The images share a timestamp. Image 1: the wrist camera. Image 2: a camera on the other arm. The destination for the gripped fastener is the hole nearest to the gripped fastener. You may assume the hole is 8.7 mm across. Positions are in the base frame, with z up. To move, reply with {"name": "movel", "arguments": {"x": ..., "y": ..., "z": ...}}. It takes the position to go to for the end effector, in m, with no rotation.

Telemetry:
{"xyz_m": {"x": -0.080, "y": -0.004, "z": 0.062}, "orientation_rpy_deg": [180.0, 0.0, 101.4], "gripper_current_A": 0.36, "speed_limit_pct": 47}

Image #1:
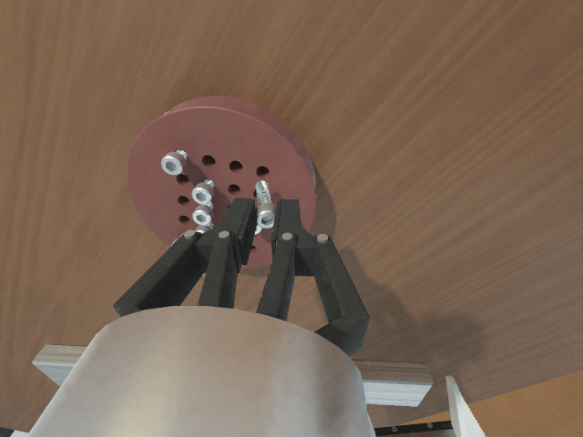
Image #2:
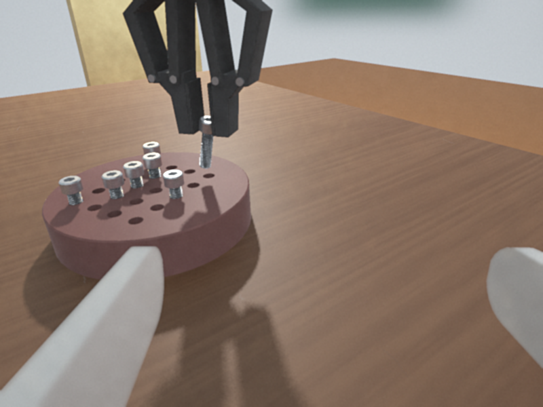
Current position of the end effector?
{"x": -0.080, "y": -0.004, "z": 0.062}
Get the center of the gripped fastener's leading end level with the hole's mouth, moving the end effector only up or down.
{"name": "movel", "arguments": {"x": -0.080, "y": -0.004, "z": 0.053}}
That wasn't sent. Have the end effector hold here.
{"name": "movel", "arguments": {"x": -0.080, "y": -0.004, "z": 0.062}}
